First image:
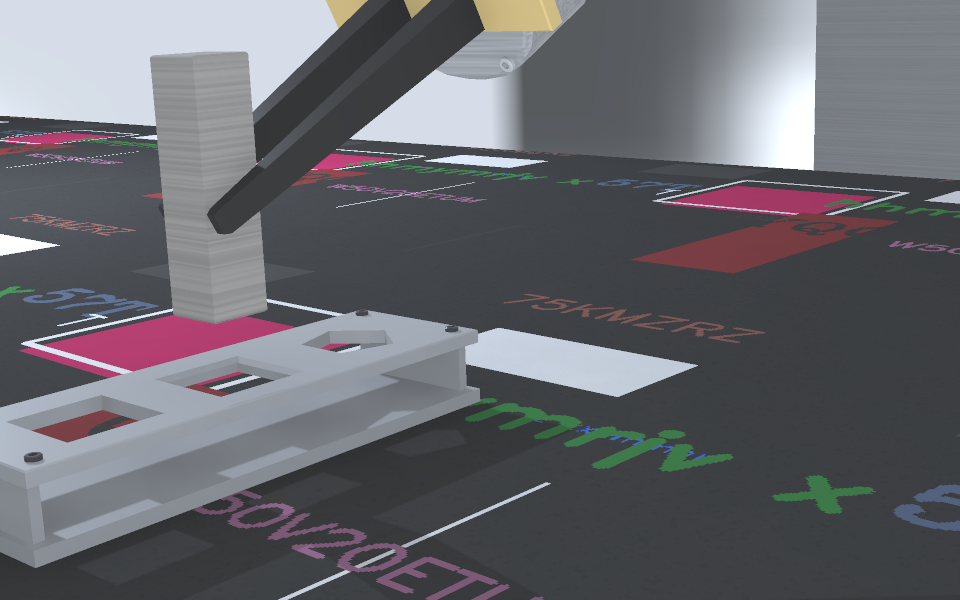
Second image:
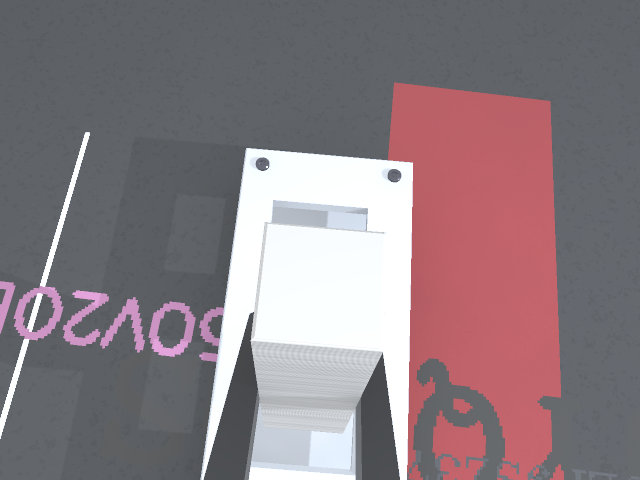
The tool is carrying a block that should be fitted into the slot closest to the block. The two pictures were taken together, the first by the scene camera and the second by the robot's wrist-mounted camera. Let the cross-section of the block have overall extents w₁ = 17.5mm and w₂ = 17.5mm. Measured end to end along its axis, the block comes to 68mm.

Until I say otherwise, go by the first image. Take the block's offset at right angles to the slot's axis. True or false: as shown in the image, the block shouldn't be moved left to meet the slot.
True
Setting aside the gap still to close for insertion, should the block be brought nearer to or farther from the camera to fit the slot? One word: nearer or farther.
farther
